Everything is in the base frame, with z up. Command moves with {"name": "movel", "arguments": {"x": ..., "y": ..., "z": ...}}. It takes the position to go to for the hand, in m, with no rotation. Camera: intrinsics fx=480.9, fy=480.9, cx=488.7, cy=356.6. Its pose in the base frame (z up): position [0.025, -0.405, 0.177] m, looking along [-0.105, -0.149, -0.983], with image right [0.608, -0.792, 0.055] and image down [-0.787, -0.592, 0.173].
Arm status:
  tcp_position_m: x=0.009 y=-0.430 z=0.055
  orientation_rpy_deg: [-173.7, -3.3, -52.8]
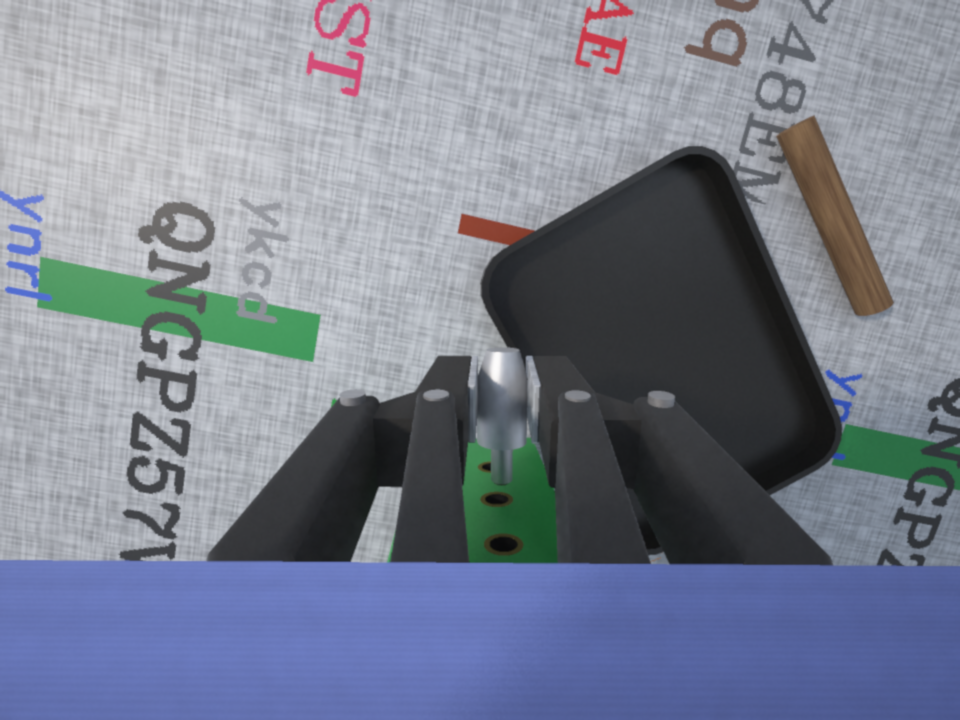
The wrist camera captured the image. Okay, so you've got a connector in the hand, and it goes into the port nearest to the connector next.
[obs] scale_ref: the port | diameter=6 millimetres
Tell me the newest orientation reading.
[-173.7, -3.3, -52.8]

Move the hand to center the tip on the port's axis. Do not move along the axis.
{"name": "movel", "arguments": {"x": 0.008, "y": -0.429, "z": 0.057}}
